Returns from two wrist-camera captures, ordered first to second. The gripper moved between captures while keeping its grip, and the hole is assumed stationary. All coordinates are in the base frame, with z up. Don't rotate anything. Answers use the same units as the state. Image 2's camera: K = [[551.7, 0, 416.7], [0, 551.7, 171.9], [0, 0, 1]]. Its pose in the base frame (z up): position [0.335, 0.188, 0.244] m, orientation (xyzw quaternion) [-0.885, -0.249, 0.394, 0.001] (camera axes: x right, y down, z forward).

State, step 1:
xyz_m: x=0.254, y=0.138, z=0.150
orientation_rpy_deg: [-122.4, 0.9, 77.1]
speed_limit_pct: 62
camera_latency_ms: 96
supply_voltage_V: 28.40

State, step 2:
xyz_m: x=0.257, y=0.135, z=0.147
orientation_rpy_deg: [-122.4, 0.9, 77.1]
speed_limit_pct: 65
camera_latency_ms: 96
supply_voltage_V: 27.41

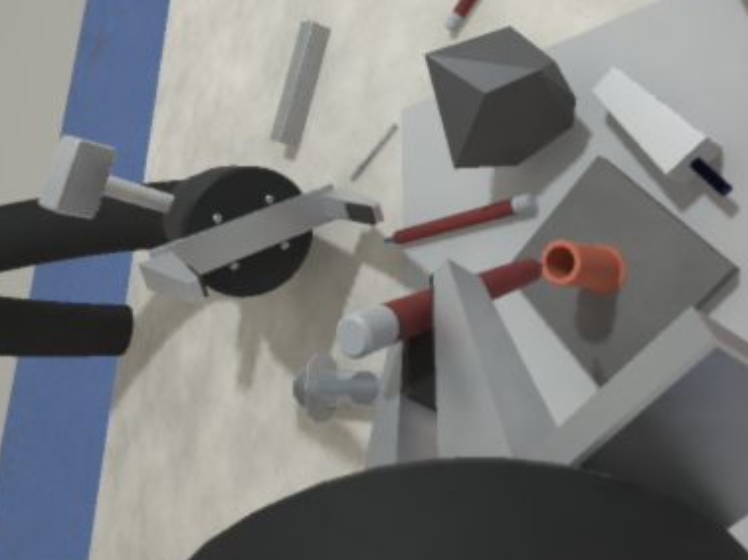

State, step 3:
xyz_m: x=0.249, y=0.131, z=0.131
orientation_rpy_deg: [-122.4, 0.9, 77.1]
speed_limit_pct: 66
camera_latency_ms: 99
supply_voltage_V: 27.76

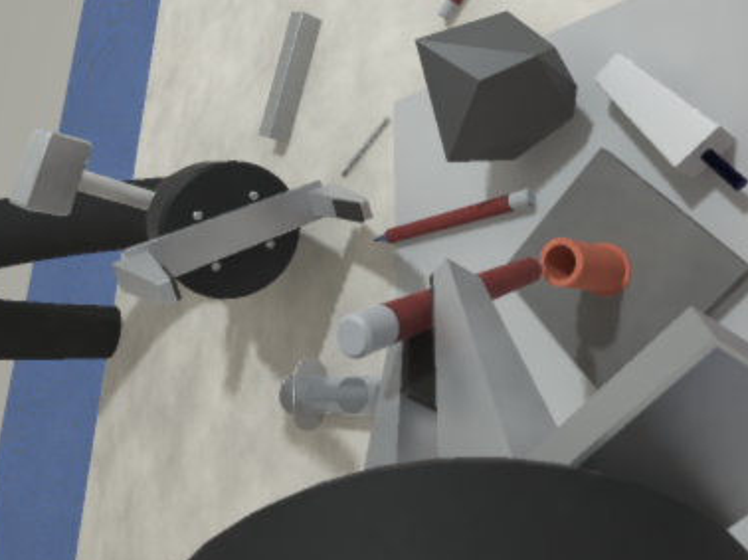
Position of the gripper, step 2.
x=0.257, y=0.135, z=0.147

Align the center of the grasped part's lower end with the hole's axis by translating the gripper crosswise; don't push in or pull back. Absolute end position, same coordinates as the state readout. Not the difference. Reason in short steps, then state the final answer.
Now at x=0.249, y=0.131, z=0.131
Move by x=0.005, y=0.005, z=0.000
x: 0.249 + 0.005 = 0.254
y: 0.131 + 0.005 = 0.136
z: 0.131 + 0.000 = 0.131
So: x=0.254, y=0.136, z=0.131
